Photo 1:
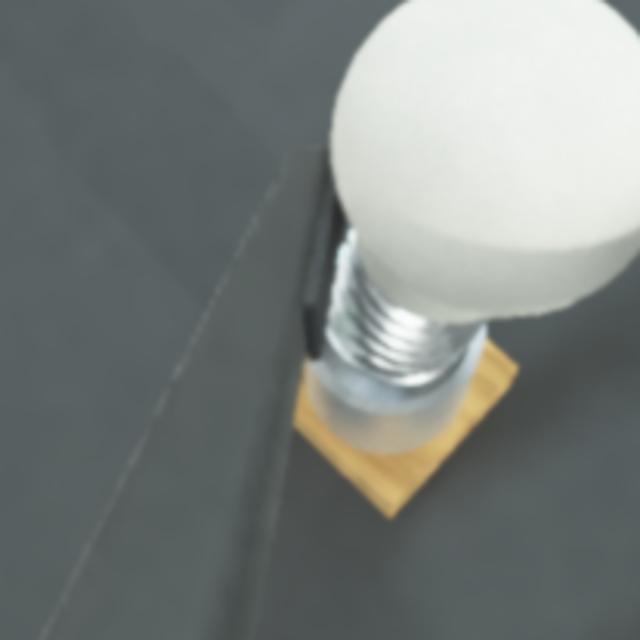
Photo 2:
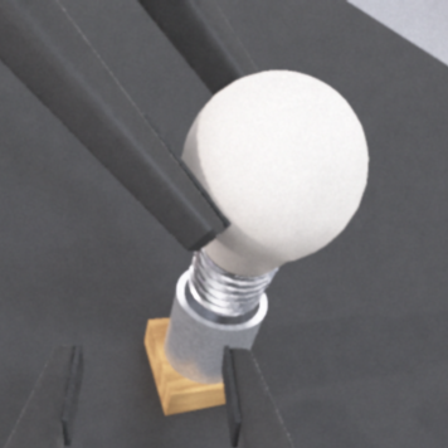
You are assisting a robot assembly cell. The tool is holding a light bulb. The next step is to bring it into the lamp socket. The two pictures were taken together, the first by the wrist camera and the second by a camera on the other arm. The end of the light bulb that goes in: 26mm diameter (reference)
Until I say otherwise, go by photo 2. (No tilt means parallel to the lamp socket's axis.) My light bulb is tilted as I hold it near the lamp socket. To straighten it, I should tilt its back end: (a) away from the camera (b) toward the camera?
a

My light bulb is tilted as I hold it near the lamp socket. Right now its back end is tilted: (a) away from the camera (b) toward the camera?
b

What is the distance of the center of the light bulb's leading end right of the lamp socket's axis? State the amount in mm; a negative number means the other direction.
-0.1
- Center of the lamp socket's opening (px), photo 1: [394, 324]
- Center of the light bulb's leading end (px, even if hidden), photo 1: [394, 315]
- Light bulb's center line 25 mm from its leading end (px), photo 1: [439, 247]
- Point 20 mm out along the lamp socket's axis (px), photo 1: [399, 284]
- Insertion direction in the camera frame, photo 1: [-0.15, 0.45, 0.88]
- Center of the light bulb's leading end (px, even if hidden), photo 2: [225, 284]
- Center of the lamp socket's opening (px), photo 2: [222, 295]
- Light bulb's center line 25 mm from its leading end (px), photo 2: [243, 240]
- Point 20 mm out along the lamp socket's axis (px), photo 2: [236, 251]
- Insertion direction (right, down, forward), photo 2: [-0.17, 0.64, 0.75]
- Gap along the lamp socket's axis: 5.2 mm
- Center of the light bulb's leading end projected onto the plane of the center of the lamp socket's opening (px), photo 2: [222, 295]
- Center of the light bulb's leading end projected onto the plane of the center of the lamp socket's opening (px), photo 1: [393, 325]

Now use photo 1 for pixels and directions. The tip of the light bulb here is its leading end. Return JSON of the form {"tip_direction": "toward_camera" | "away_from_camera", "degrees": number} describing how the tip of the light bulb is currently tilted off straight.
{"tip_direction": "toward_camera", "degrees": 8}

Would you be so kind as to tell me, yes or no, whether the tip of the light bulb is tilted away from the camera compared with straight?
No
